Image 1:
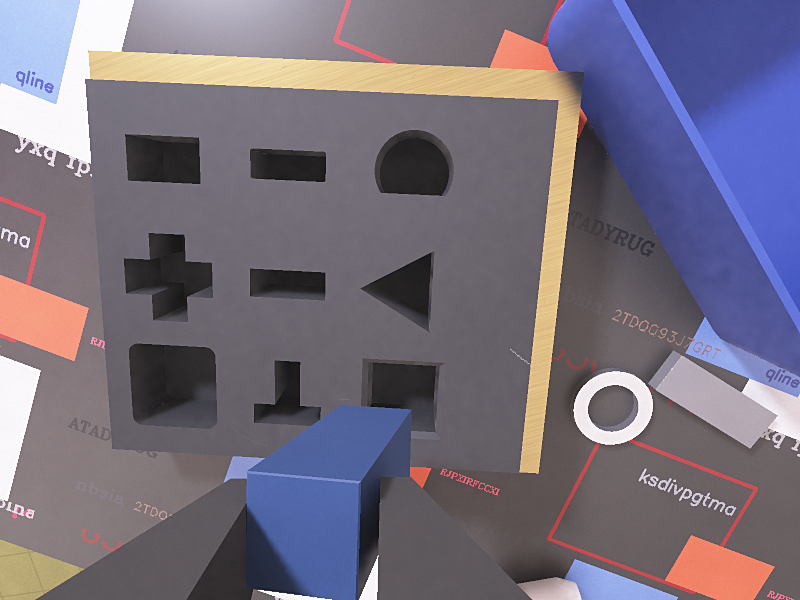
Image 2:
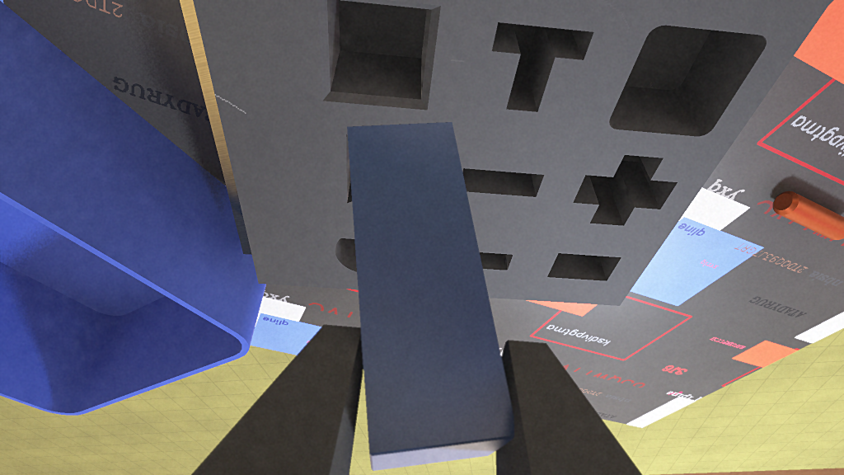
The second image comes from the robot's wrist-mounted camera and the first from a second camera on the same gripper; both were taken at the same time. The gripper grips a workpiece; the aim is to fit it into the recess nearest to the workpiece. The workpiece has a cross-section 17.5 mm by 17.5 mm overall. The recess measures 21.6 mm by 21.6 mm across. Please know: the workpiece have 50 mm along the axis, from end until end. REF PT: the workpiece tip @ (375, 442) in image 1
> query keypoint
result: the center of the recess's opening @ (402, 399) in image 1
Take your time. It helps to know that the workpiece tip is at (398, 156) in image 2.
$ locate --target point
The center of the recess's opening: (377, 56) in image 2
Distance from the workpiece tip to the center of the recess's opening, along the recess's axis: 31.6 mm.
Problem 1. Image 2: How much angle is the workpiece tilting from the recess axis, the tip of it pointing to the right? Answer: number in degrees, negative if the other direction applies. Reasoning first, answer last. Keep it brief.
Tip at (398, 156)
30 mm back along its center line: (418, 312)
If it were straight, that would be at (390, 293)
The difference has a component of 31.9 px to the right
At about 6.87 px/mm, that's 31.9 / 6.87 = 4.6 mm
Its tail end leans asin(4.6 / 30) = 9° that way, so its tip points to the left
So: -9

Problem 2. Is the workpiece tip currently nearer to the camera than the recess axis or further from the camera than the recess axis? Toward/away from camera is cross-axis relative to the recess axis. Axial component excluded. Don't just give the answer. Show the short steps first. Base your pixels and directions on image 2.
Image 2: tip at (398, 156), recess at (377, 56)
Image 1: tip at (375, 442), recess at (402, 399)
Let g be the gap along the axis, d the offset away from image 2's camera, and s the offset to the right in image 2
s ≈ 5.9 mm
In image 2 it looks 16.3 mm out along the axis: 0.48 g + 0.88 d - 0.05 s = 16.3
In image 1 it looks 10.7 mm out along the axis: 0.39 g - 0.92 d - 0.01 s = 10.7
Solving: g = 31.5 mm, d = 1.7 mm
So: further

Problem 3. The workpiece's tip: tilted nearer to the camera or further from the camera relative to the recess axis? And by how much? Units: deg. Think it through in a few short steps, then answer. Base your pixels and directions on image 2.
If it were straight, the workpiece would be seen about 39° from end-on
It's seen about 51° from end-on
Its tail end leans 51 - 39 = 12° further from the camera, so its tip points nearer to the camera
So: 12 degrees nearer

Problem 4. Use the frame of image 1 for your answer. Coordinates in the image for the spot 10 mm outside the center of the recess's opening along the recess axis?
(401, 413)

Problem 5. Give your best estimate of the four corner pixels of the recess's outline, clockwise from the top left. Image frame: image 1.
(368, 364), (440, 368), (435, 434), (365, 430)

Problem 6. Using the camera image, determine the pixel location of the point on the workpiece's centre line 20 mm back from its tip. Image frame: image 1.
(353, 469)

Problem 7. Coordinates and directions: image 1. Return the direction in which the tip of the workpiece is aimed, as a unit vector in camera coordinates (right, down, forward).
[0.17, 0.00, 0.99]

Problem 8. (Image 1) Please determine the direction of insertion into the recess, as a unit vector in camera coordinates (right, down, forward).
[0.03, -0.20, 0.98]

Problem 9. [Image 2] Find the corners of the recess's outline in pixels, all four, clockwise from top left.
(325, 2), (431, 13), (421, 103), (329, 95)

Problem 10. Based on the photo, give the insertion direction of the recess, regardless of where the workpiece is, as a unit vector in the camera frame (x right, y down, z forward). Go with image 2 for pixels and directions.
[0.00, -0.74, 0.68]

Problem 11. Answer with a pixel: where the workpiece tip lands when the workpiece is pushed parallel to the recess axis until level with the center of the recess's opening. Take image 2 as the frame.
(403, 66)

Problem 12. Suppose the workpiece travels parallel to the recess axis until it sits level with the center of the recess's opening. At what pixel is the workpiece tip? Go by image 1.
(383, 393)

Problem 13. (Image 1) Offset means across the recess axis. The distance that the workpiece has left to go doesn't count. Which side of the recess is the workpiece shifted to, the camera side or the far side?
The camera side, 1.5 mm.

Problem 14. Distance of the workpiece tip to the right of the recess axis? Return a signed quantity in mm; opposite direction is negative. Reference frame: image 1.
-5.9

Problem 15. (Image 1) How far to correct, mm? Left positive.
-5.9 mm
